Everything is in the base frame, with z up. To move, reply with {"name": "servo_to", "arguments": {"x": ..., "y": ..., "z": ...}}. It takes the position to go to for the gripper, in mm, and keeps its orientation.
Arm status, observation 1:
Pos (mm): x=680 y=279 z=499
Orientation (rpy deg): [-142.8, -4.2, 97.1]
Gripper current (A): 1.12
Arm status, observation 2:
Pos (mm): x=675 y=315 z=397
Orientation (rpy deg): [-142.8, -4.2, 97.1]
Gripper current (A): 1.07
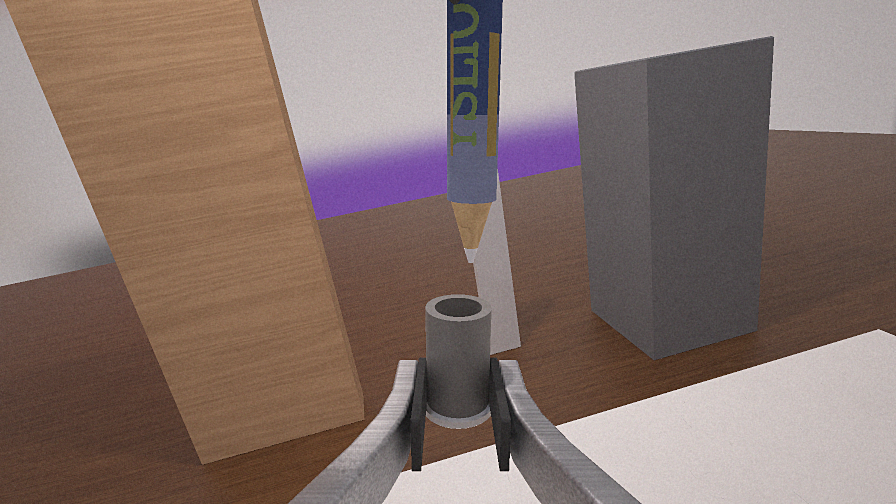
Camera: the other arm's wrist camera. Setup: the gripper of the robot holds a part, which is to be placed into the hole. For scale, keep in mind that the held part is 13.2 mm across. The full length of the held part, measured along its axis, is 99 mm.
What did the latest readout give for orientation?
[-142.8, -4.2, 97.1]
